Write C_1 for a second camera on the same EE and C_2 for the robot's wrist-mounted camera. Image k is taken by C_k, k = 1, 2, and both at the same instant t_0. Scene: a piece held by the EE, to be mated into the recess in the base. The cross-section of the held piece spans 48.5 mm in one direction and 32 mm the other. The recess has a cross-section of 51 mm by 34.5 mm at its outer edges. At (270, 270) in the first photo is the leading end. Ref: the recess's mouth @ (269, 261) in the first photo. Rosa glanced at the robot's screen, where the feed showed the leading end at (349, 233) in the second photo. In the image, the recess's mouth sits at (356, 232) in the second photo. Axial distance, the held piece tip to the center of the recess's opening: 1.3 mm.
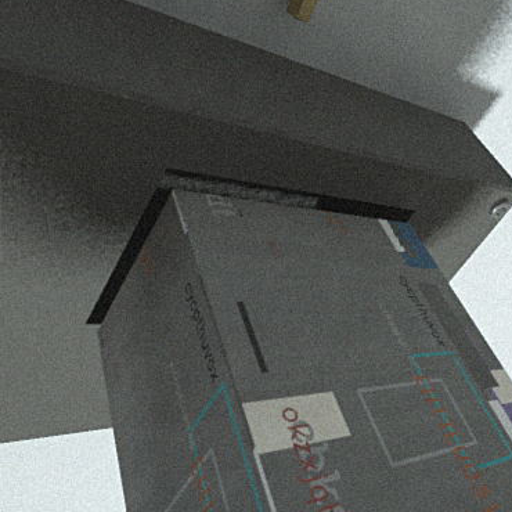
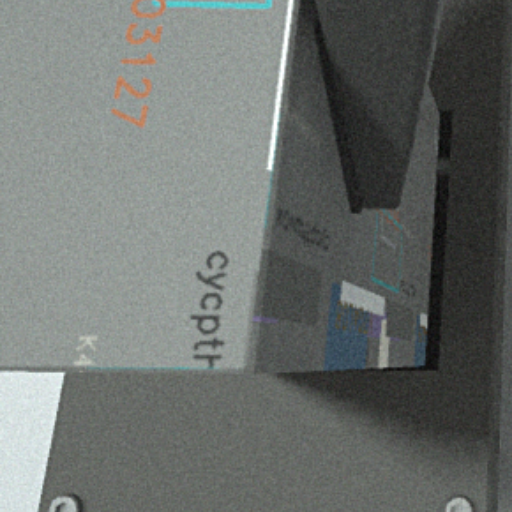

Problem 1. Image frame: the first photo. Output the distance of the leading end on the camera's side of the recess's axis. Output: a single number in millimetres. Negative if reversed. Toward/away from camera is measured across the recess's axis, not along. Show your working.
The first photo: leading end at (270, 270), recess at (269, 261)
The second photo: leading end at (349, 233), recess at (356, 232)
Let g be the gap along the axis, d the offset away from the first photo's camera, and s the offset to the right in the first photo
s ≈ -0.5 mm
In the first photo it looks 1.7 mm out along the axis: 0.79 g + 0.61 d = 1.7
In the second photo it looks 0.9 mm across the axis (down is positive): 0.96 d + 0.27 s = 0.9
Solving: g = 1.3 mm, d = 1.1 mm
Answer: -1.1
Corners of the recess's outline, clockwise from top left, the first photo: (166, 167), (415, 210), (333, 319), (84, 324)
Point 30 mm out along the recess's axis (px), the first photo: (327, 401)
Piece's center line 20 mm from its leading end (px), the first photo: (307, 359)
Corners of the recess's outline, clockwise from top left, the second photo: (282, 106), (452, 110), (438, 370), (249, 369)
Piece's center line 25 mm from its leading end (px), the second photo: (311, 207)
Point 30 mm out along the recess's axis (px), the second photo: (311, 200)
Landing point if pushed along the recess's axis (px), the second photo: (350, 234)
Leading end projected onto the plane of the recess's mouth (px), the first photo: (268, 265)
